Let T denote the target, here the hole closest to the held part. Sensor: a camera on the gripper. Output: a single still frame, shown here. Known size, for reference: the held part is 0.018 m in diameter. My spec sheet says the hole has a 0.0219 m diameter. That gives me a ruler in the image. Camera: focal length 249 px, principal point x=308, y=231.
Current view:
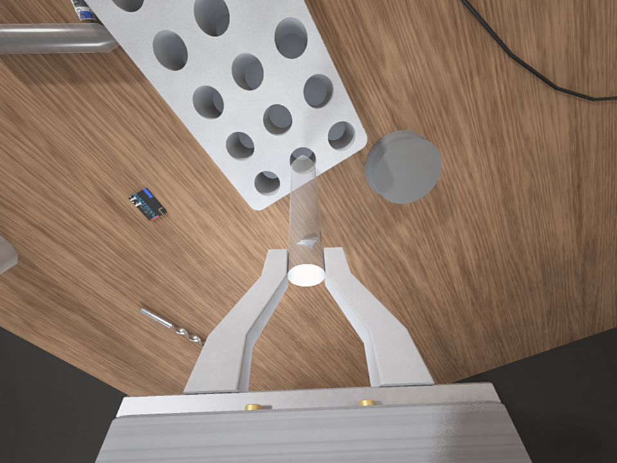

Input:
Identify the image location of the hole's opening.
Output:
x=303, y=161

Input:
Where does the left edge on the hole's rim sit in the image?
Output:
x=289, y=161

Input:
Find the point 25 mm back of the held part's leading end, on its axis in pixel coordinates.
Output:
x=303, y=175

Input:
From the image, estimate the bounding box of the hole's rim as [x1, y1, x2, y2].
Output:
[289, 147, 316, 174]

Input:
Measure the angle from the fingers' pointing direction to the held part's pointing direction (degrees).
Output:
0.0

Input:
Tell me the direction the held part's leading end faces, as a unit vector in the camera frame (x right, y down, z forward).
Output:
[-0.03, -0.72, 0.70]

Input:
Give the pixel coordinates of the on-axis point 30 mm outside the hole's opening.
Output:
x=304, y=171

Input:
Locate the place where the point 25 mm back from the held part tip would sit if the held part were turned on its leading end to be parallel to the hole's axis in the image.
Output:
x=303, y=165

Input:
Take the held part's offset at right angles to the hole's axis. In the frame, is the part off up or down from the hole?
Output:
up

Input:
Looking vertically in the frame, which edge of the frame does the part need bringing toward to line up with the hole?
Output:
The bottom edge

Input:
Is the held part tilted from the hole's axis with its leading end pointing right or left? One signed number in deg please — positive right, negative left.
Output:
0.5

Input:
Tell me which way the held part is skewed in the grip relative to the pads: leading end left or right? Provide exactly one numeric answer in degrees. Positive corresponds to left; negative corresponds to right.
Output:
0.0

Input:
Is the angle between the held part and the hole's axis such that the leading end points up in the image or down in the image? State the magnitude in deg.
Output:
16.3 deg up

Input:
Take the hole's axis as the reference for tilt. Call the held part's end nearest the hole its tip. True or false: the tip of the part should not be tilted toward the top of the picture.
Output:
True
